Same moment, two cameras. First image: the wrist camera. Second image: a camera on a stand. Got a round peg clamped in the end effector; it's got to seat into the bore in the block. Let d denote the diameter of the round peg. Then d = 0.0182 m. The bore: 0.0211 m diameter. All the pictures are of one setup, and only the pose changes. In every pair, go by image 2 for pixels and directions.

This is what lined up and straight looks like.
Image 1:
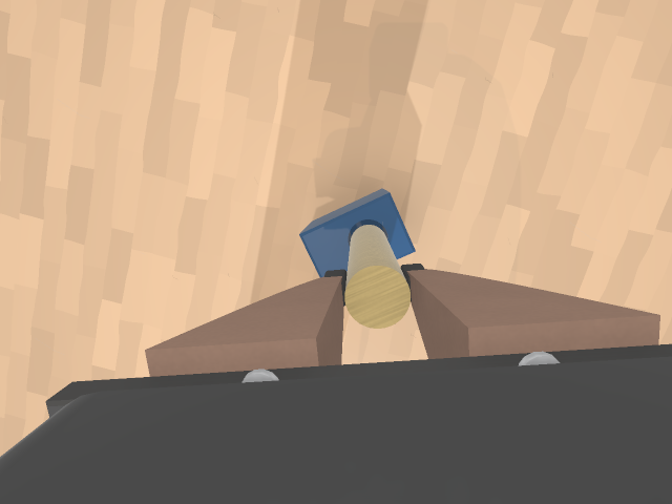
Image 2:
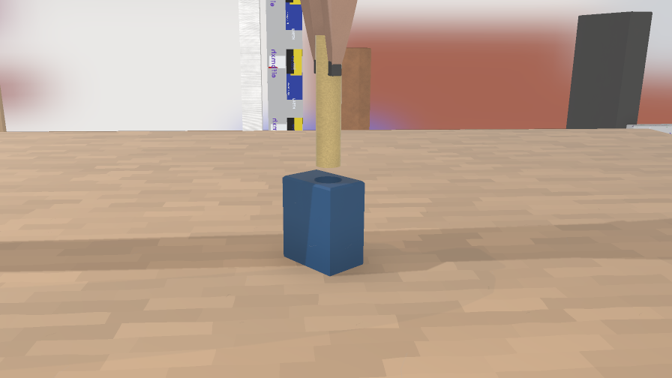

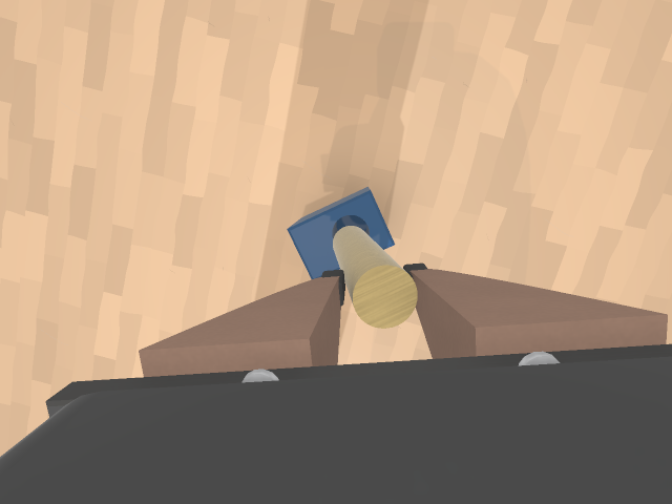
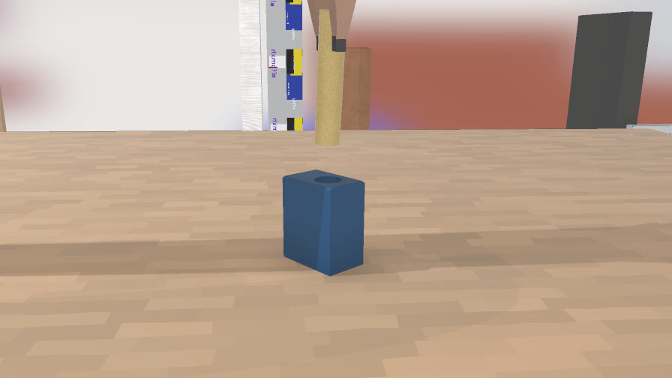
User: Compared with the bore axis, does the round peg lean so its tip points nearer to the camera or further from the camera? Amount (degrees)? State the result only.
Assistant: further, 7°
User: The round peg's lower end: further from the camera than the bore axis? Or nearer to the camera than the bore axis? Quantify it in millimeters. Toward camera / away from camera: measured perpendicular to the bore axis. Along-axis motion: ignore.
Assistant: nearer, 1 mm
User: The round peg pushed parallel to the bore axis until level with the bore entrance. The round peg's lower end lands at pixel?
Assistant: (326, 179)

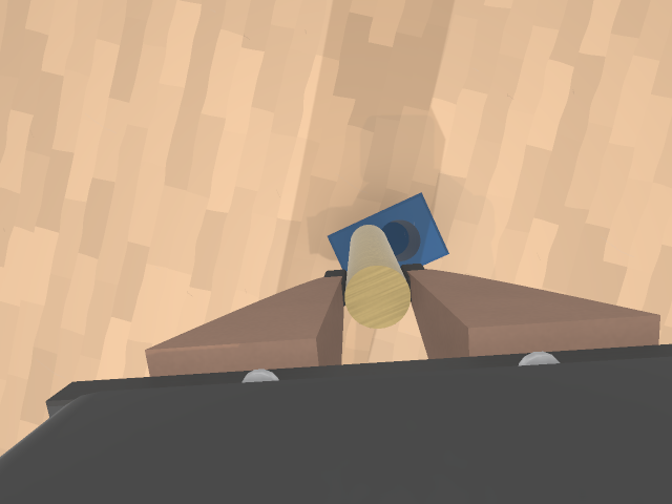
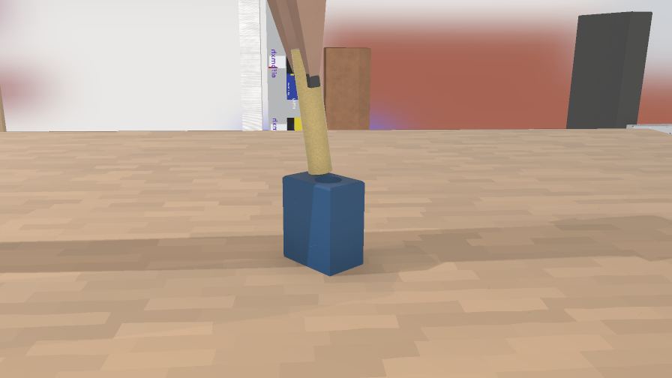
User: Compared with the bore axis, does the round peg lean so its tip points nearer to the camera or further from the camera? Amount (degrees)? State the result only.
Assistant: further, 3°
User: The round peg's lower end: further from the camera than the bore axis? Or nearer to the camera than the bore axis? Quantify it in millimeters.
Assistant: further, 14 mm
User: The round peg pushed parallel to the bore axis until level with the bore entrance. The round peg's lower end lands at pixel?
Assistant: (320, 175)
